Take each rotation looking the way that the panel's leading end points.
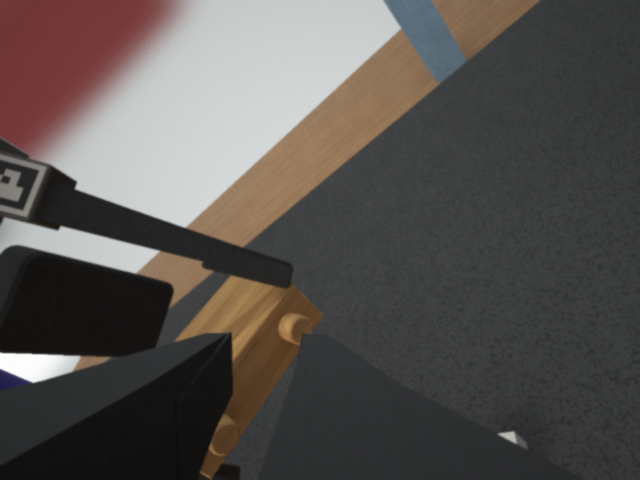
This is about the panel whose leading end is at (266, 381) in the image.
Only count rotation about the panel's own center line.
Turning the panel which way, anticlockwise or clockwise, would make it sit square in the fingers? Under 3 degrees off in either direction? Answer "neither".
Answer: Clockwise
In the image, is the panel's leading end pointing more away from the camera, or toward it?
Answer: Toward
